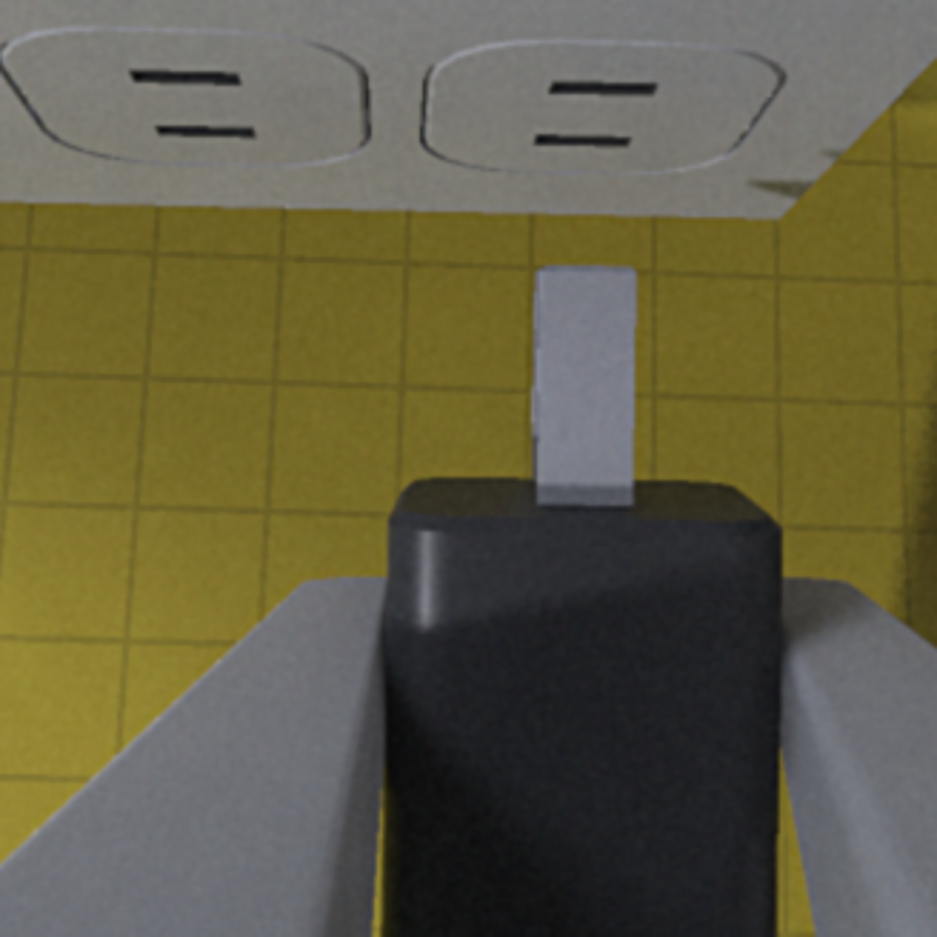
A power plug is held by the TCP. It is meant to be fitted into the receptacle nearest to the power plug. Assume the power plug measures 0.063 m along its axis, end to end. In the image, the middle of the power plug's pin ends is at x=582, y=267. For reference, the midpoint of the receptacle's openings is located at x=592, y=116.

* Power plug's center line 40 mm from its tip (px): x=574, y=833

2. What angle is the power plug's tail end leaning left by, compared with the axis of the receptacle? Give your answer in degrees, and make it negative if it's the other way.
1
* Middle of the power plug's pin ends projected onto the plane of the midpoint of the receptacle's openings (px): x=581, y=99

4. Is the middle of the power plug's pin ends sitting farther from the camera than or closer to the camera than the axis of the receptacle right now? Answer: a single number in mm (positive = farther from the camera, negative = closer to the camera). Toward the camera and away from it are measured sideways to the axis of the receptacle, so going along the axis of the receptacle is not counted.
-3.9
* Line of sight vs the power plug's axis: 89°
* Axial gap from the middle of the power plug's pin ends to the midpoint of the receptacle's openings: 12.5 mm
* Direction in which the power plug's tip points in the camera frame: [0.02, -1.00, 0.02]

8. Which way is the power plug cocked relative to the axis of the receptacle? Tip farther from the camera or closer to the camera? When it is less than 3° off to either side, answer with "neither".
Closer

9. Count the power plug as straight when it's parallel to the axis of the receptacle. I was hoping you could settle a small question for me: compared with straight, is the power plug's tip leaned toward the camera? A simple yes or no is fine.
Yes
